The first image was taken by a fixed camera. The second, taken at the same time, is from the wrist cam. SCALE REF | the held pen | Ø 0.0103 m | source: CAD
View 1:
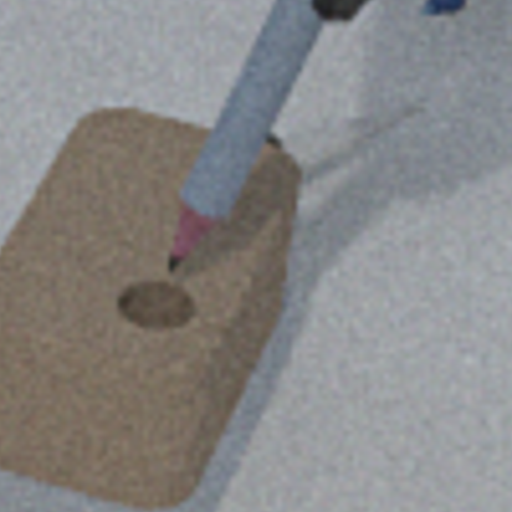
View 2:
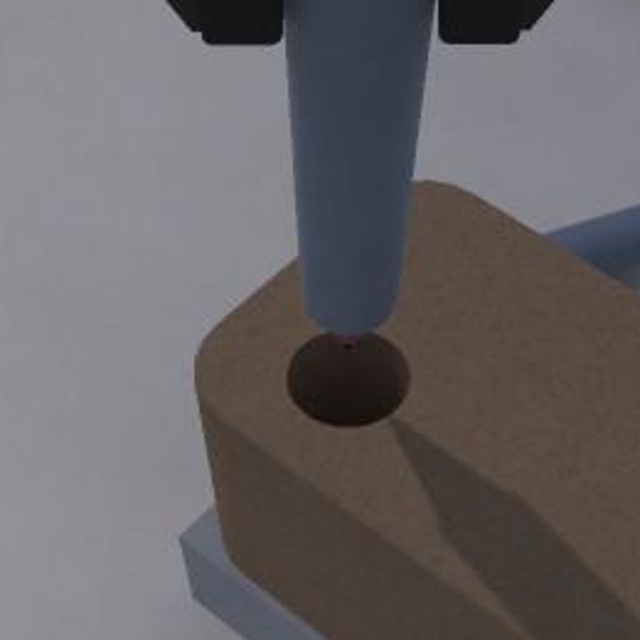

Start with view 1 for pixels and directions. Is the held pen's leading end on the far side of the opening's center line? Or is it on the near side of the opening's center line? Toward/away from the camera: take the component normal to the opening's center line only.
Far side
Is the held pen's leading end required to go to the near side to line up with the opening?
Yes
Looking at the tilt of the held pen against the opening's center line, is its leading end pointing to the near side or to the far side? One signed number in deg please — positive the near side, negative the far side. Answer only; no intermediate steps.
11
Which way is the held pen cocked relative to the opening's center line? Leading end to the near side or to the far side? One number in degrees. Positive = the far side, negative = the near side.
-11
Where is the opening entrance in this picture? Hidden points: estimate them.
(156, 305)
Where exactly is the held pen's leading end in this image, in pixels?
(170, 271)
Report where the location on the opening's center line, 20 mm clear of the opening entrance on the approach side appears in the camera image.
(166, 226)
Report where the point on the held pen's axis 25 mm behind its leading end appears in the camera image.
(222, 167)
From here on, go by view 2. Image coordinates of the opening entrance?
(348, 377)
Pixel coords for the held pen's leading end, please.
(347, 345)
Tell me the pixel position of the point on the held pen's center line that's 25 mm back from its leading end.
(350, 254)
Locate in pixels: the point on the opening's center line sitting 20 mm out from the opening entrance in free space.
(347, 259)
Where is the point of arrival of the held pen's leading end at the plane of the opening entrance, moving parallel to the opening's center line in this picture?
(348, 390)
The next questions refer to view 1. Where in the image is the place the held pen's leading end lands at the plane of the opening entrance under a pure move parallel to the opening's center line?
(166, 303)
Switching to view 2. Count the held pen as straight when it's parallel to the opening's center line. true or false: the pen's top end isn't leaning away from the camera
true
